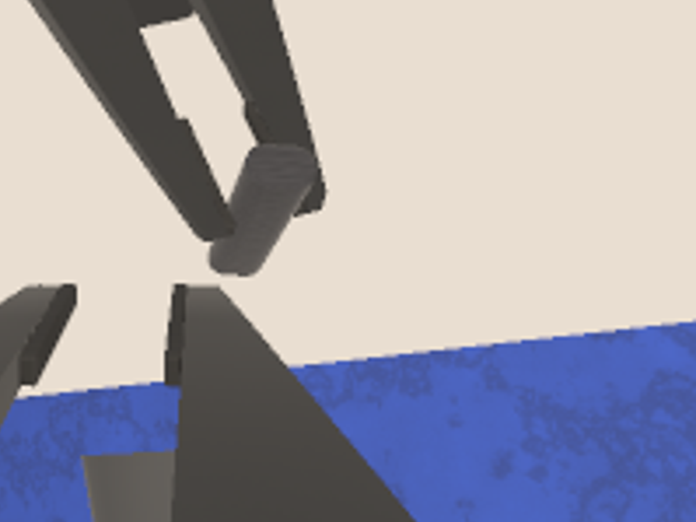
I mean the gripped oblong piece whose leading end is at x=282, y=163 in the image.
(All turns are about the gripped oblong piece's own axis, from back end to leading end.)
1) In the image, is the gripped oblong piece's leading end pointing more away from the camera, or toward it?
toward
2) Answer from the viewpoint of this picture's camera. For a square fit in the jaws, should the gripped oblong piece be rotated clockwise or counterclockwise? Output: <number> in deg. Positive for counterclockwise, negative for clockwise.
19
